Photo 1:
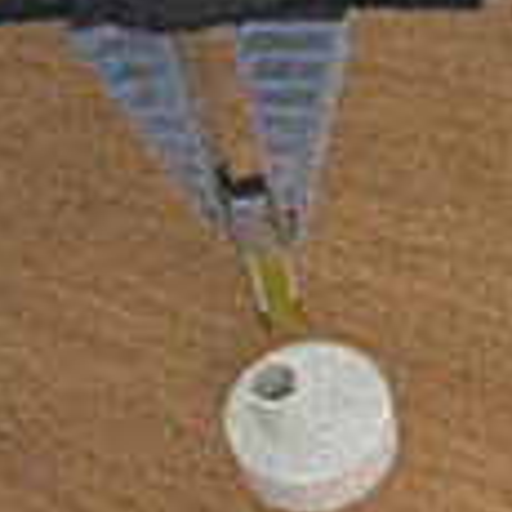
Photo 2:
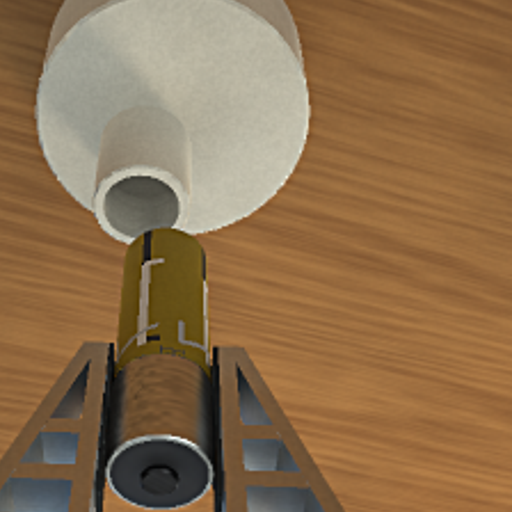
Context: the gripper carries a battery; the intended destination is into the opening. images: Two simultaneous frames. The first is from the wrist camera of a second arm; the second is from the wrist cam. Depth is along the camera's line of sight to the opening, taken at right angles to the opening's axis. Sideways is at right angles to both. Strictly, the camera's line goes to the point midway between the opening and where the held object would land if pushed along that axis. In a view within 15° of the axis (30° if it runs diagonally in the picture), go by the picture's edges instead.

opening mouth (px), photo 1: [273, 381]
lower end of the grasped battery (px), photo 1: [279, 318]
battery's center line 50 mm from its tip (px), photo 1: [250, 185]
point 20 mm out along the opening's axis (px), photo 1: [260, 343]
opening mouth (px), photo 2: [141, 208]
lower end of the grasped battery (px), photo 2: [165, 262]
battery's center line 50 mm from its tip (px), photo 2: [159, 476]
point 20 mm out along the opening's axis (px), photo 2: [137, 275]
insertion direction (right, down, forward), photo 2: [0.04, -0.78, 0.63]
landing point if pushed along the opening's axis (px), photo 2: [168, 179]
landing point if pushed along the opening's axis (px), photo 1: [294, 366]
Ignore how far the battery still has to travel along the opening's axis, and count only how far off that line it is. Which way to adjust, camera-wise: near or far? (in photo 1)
Near.
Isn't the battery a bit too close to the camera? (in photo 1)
No
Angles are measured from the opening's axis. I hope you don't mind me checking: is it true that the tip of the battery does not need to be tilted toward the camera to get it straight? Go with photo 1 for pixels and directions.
Yes
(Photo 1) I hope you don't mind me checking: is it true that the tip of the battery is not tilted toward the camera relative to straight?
No
